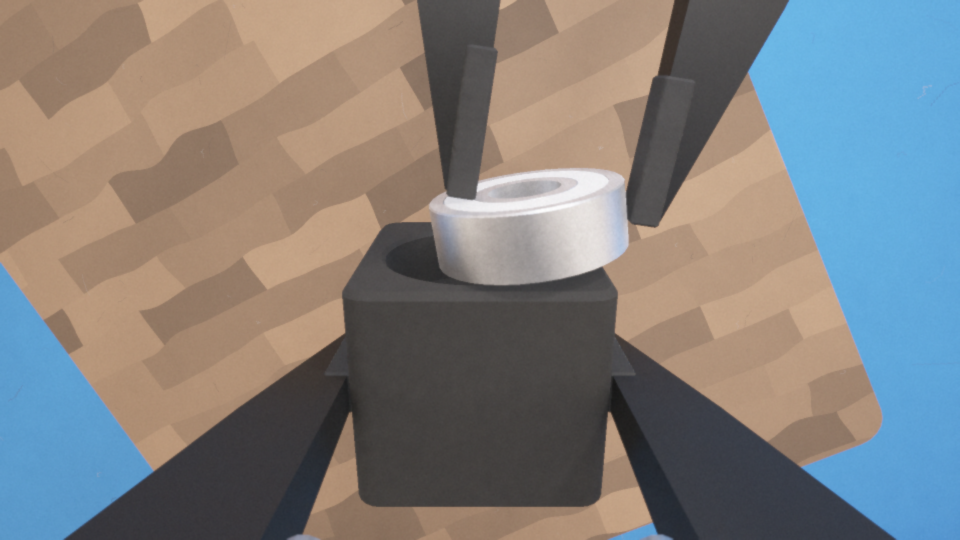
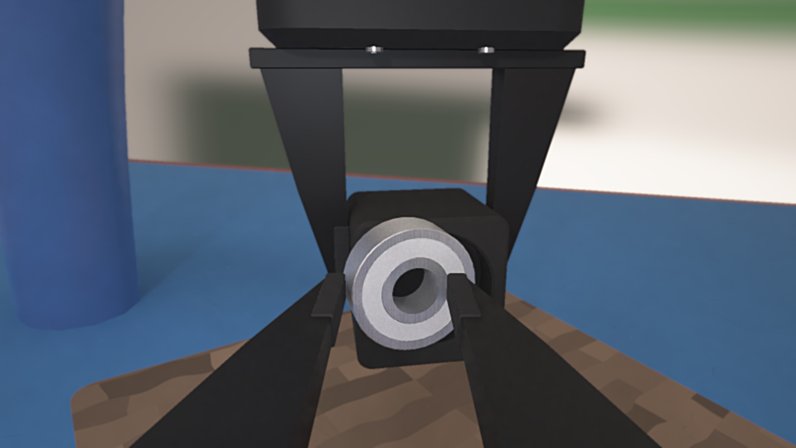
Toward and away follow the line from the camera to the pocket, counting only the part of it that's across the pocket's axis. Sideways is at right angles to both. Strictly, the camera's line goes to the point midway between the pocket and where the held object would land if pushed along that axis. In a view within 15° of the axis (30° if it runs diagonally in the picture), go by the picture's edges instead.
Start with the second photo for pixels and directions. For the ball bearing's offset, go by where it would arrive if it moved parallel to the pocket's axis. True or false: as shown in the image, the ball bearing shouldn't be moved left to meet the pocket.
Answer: True

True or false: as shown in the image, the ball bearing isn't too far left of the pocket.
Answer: False

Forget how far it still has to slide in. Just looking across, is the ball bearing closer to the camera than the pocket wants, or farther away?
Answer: closer

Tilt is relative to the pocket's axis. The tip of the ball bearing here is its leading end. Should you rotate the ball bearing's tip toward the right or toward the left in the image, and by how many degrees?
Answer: Toward the right, 7.8°

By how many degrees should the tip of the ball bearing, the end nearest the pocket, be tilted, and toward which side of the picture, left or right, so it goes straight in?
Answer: 7.8° to the right
